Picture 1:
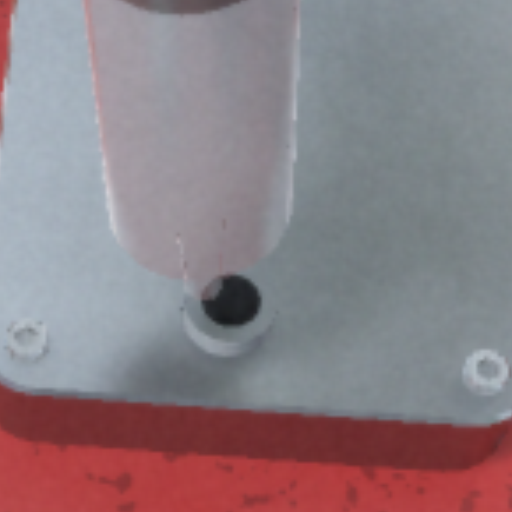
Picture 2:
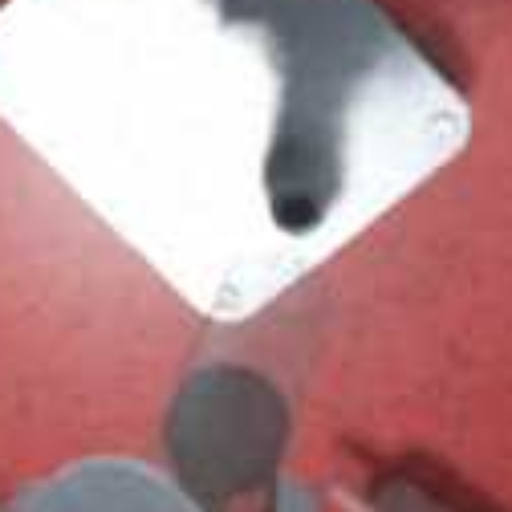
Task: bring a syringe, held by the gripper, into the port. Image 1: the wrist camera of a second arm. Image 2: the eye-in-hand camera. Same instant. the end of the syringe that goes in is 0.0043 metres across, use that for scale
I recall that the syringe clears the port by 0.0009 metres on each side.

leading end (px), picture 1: (203, 285)
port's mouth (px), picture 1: (231, 300)
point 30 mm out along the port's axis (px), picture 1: (266, 123)
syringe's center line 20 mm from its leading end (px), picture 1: (197, 147)
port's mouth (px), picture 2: (298, 212)
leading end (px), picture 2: (291, 253)
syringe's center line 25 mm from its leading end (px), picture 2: (259, 338)
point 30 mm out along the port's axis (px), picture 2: (293, 310)
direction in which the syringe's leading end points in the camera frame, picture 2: [0.20, -0.28, 0.94]
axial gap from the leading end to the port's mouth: 6.5 mm
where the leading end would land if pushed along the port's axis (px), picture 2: (292, 234)
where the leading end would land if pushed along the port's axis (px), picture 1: (197, 317)
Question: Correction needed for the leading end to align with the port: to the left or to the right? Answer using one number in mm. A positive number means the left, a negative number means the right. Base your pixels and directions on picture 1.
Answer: -3.0
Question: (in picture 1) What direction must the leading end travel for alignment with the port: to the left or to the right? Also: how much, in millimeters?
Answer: 3.0 mm right
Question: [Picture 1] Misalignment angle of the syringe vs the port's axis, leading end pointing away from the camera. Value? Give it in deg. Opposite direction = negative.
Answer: -5
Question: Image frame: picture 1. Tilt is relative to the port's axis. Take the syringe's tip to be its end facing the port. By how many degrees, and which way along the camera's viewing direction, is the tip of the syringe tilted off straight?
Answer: 5° toward the camera
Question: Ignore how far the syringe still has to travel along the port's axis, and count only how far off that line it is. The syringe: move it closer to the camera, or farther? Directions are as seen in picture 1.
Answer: Farther
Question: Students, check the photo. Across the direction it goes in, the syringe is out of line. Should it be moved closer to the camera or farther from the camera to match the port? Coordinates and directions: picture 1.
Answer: Farther
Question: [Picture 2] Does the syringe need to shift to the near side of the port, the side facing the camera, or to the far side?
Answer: near
